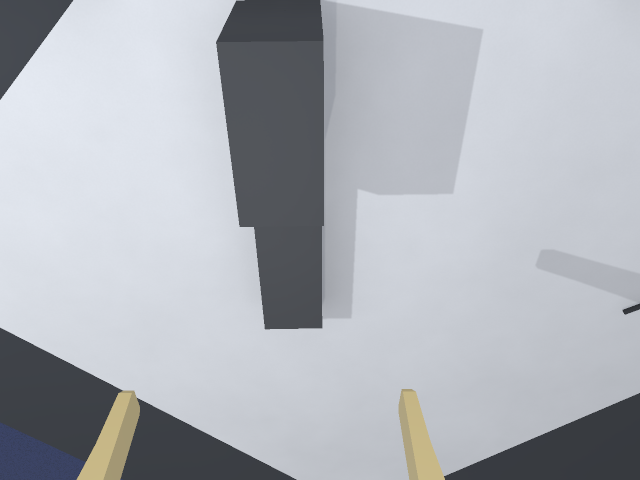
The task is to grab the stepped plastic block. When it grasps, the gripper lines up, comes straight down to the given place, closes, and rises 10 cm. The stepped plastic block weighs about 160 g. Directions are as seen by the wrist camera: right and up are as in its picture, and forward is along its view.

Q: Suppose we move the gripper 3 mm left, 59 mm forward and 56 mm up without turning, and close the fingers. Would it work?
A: Yes.

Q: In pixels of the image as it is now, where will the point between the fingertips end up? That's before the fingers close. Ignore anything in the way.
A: [278, 204]

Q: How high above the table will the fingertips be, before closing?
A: 49 mm

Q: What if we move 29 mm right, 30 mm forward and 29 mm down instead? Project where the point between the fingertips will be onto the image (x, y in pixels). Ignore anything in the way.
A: [366, 458]

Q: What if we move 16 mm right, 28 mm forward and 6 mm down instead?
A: [327, 390]
